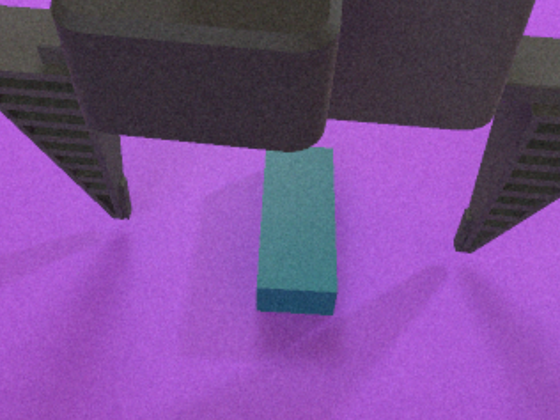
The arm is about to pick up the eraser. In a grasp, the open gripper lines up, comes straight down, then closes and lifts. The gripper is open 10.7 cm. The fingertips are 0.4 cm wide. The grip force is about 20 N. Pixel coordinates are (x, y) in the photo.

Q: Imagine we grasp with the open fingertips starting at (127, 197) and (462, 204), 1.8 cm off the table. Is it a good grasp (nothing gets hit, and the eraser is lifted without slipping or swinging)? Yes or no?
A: No
